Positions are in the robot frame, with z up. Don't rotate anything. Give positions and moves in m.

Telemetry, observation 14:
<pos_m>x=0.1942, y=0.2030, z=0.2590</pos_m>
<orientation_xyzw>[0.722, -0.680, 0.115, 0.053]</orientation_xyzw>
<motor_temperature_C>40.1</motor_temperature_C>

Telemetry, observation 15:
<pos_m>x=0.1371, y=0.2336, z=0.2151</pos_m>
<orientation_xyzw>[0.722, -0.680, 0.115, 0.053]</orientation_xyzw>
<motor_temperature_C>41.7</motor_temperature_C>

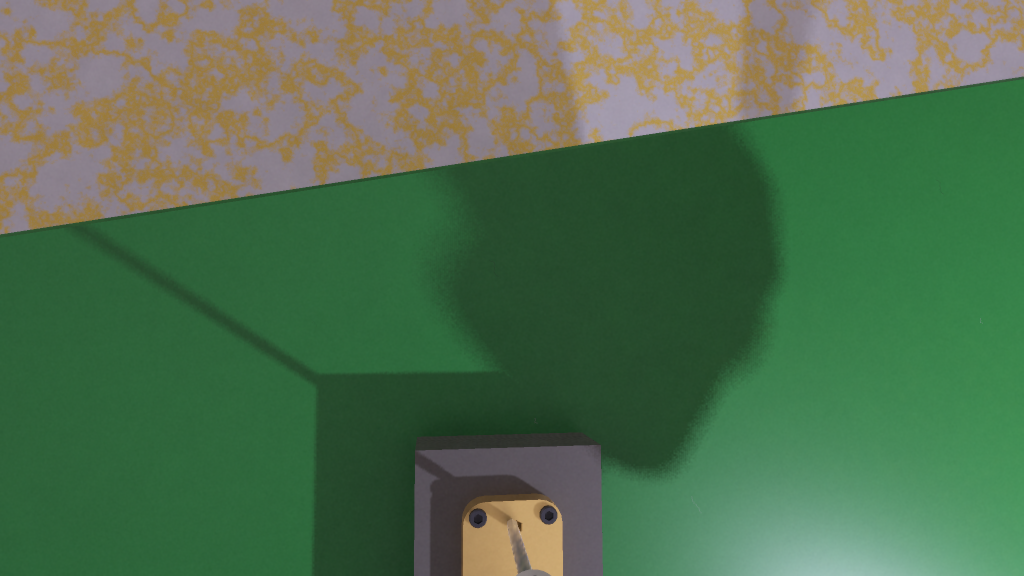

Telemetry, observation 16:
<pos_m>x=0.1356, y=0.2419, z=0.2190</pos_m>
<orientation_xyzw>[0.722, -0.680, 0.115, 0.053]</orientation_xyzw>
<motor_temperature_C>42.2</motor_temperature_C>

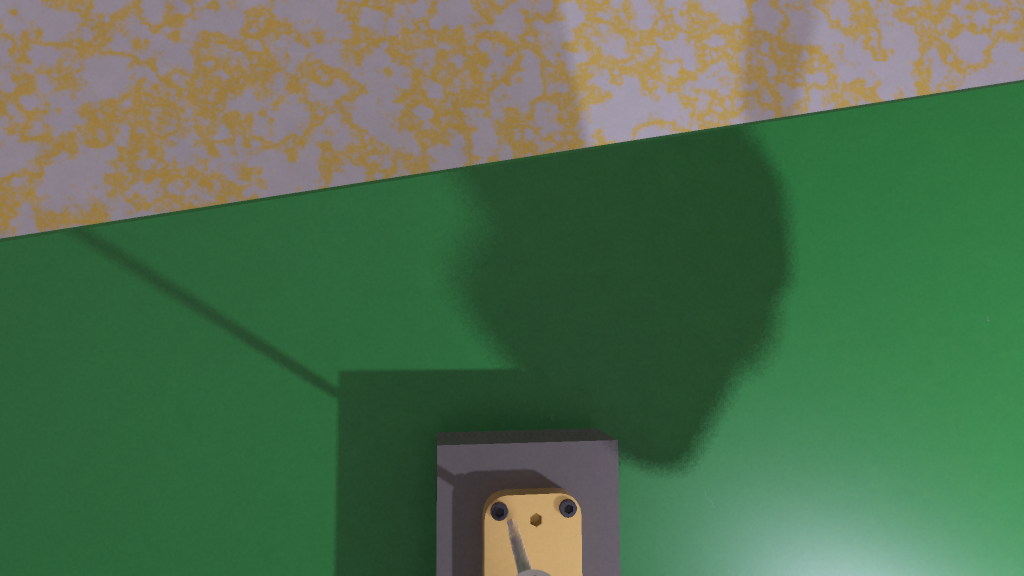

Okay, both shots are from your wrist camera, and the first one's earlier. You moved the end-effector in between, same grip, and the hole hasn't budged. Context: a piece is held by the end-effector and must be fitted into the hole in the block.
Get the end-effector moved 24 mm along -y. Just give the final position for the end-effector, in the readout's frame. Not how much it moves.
x=0.1356, y=0.2179, z=0.2190
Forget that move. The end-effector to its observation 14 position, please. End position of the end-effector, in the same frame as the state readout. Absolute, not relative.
x=0.1942, y=0.2030, z=0.2590
